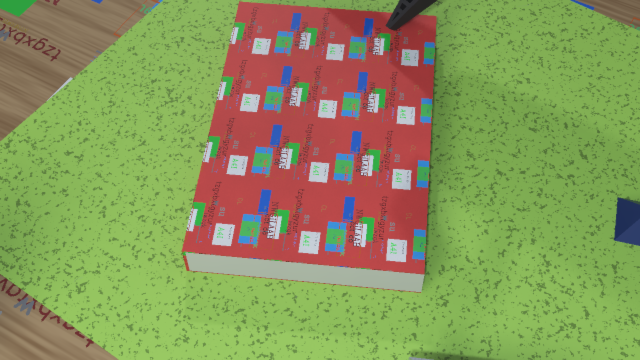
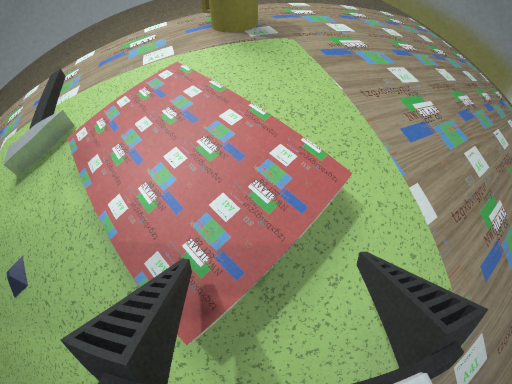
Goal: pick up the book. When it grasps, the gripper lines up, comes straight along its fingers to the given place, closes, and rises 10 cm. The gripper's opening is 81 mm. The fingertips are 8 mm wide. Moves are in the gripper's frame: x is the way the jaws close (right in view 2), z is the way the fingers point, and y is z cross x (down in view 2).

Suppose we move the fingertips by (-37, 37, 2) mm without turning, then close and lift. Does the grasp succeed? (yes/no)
no

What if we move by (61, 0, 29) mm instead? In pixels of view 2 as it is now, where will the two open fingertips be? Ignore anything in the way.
(307, 233) and (414, 223)
